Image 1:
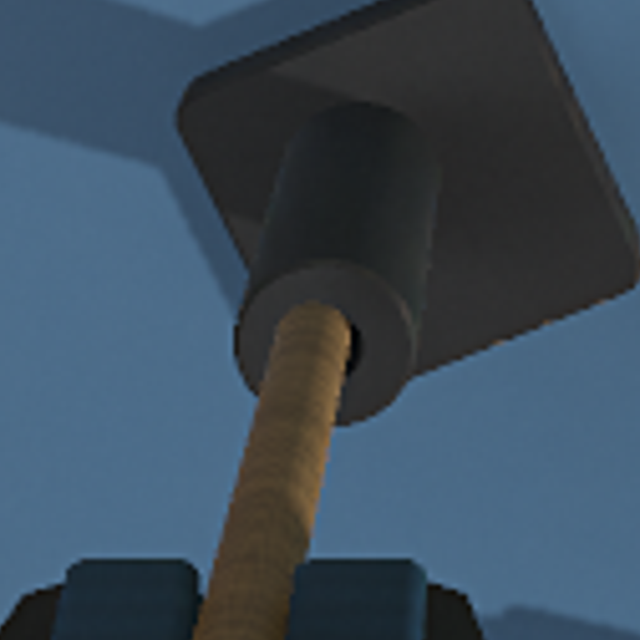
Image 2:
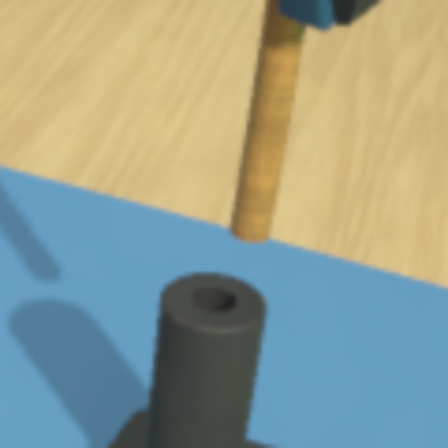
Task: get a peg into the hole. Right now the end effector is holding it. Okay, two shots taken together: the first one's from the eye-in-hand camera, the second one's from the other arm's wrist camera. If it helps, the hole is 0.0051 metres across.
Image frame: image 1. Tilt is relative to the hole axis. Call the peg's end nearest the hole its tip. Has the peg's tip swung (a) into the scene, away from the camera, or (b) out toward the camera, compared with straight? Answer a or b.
a
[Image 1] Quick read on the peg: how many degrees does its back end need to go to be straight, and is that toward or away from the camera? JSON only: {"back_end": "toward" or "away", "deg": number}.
{"back_end": "away", "deg": 3}
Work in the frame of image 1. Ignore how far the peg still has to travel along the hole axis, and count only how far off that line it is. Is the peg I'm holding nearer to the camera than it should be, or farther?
It's nearer than it should be.
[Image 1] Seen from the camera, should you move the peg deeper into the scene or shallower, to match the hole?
Deeper
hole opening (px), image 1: [324, 347]
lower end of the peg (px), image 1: [313, 337]
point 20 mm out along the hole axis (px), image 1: [287, 526]
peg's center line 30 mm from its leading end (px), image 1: [247, 615]
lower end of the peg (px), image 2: [249, 232]
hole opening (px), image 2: [214, 299]
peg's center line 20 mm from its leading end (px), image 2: [278, 65]
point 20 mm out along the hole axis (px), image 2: [233, 138]
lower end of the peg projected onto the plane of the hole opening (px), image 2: [242, 286]
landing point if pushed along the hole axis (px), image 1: [325, 283]
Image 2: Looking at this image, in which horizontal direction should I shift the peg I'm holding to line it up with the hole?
To the left.
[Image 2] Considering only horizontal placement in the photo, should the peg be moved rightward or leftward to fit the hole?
It should be moved leftward.
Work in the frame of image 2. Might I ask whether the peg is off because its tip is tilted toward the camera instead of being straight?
Yes
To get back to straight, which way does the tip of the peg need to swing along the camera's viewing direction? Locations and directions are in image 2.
Away from the camera
